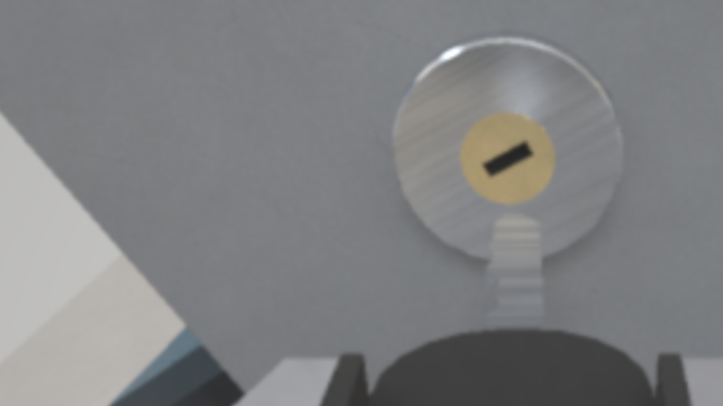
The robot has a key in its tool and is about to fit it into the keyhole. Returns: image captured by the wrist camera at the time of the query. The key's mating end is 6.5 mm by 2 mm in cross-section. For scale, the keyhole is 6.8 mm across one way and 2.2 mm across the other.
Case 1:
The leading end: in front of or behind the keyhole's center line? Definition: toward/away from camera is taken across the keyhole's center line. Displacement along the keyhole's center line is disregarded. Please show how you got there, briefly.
Leading end at (512, 220), keyhole at (507, 159)
Gap along the axis ≈ 15.4 mm
Pushed straight in, it lands at (515, 171)
Its miss has a component of 11.8 px away from the viewer
Scale that way ≈ 7.27 px/mm
Offset = 11.8 / 7.27 = 1.6 mm
=> behind
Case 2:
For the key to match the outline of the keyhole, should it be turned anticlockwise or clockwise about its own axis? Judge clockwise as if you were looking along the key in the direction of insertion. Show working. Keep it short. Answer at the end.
Across its leading end, its midline runs from (504, 220) to (520, 220)
Matched to the keyhole, that would run from (505, 224) to (519, 217)
So it's rolled about 28° clockwise
=> anticlockwise
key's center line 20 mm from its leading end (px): (512, 301)
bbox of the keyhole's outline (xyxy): [481, 139, 534, 178]
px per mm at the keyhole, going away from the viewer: 7.3
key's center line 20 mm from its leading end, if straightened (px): (508, 300)
